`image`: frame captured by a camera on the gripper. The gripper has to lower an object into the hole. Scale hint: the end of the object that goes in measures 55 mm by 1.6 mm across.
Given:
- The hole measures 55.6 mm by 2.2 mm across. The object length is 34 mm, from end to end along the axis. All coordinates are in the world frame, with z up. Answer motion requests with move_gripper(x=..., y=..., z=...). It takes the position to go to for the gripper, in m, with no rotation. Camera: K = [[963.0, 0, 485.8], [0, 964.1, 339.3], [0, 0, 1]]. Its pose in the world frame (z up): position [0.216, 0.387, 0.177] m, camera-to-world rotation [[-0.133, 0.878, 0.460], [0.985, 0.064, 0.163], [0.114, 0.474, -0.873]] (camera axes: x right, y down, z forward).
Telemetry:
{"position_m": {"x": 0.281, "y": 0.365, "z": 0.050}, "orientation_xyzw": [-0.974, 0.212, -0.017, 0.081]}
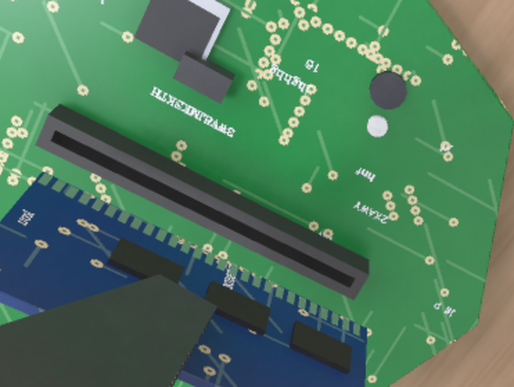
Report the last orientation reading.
[-0.974, 0.212, -0.017, 0.081]

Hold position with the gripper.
move_gripper(x=0.281, y=0.365, z=0.050)
